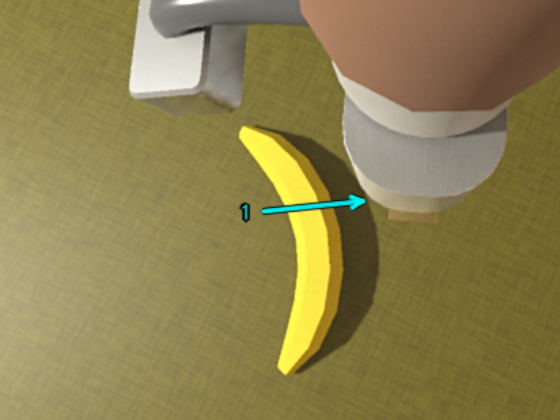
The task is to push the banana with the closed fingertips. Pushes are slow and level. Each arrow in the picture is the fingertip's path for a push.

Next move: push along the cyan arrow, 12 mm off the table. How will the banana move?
It slides, and turns clockwise by about 40° (seen from above).

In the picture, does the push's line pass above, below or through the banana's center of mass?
Above it

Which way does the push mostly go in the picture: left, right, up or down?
right
